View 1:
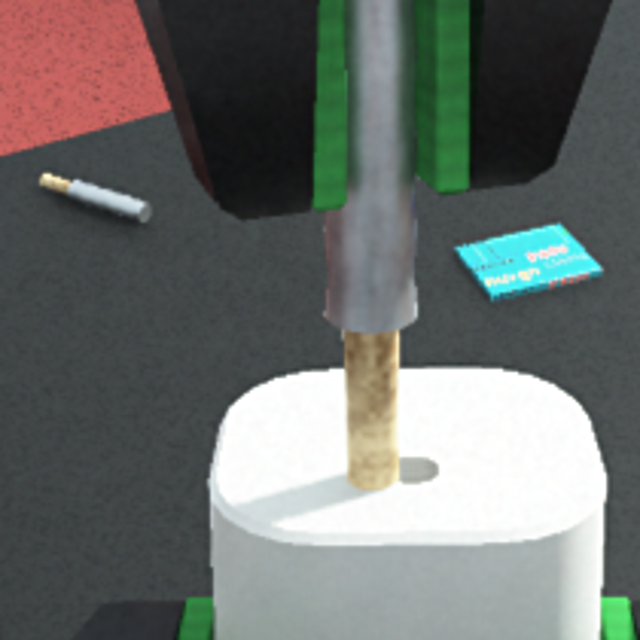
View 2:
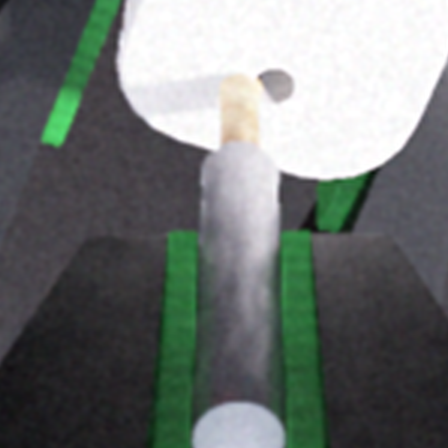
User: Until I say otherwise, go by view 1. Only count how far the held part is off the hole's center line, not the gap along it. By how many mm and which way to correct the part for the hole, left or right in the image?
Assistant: 3 mm right
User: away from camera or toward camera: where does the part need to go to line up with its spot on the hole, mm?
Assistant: away from camera, 1 mm
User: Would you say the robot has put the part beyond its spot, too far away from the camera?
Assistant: No
